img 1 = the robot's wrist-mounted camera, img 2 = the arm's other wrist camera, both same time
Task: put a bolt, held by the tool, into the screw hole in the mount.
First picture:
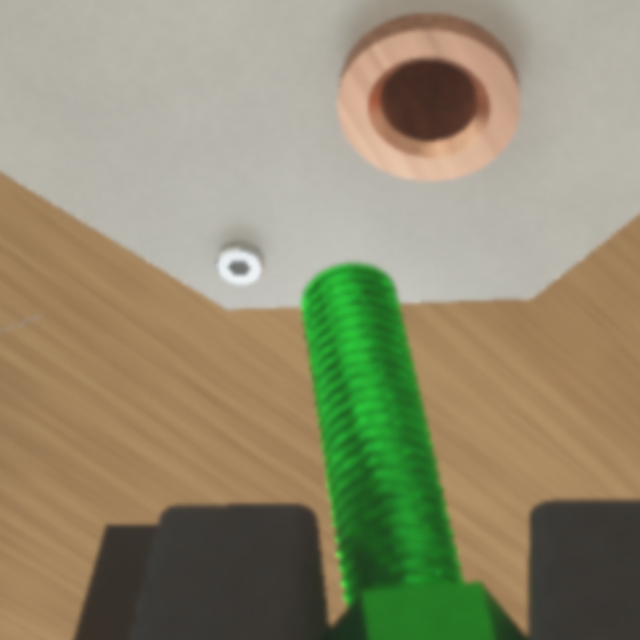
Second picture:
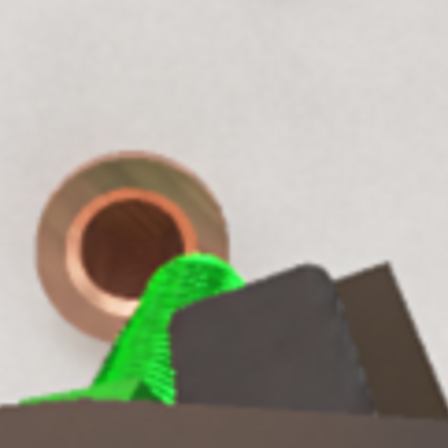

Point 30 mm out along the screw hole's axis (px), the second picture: [123, 352]
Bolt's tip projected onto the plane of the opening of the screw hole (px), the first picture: [364, 112]
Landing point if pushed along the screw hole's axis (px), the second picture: [195, 226]

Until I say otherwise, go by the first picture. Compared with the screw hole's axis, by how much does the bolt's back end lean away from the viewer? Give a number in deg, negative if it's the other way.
-1
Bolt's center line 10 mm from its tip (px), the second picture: [176, 350]

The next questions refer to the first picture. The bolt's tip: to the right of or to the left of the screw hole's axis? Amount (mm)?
5.9 mm left

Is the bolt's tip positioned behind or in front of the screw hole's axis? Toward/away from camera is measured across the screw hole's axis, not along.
Behind
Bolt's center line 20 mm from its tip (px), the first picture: [384, 487]
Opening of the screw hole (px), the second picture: [131, 252]
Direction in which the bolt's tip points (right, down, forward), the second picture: [0.21, -0.32, 0.92]
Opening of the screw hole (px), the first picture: [428, 108]
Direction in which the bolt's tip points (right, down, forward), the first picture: [-0.17, -0.65, 0.74]
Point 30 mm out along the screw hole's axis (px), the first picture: [422, 332]
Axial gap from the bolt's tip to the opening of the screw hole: 25.4 mm
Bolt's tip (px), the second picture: [199, 304]

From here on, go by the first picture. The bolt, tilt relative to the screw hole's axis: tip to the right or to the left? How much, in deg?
10 degrees left
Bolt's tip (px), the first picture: [348, 297]

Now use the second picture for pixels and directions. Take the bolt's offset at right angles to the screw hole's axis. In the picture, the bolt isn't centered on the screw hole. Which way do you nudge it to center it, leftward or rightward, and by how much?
Leftward, 5.4 mm

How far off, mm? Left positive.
-5.4 mm
